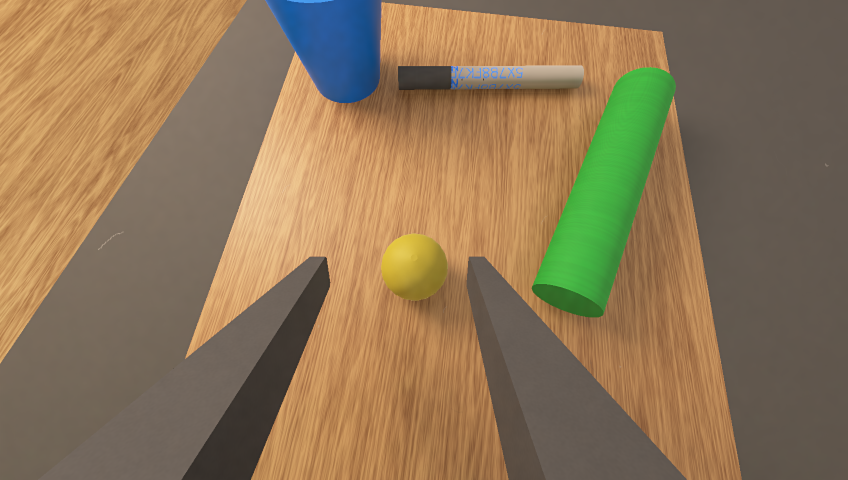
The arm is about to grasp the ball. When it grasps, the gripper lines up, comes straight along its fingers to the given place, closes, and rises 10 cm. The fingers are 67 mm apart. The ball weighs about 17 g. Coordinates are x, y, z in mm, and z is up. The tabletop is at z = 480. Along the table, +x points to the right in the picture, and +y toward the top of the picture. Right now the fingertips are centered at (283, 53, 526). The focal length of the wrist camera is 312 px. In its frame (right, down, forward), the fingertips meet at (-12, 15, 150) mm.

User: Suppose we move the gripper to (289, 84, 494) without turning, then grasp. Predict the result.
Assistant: It's held firmly, and lifts cleanly.

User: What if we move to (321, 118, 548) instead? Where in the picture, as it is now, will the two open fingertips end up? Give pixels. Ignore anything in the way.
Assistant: (409, 128) and (546, 129)

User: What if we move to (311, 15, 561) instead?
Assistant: (373, 354) and (571, 353)

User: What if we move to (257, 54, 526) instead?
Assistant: (274, 267) and (413, 267)
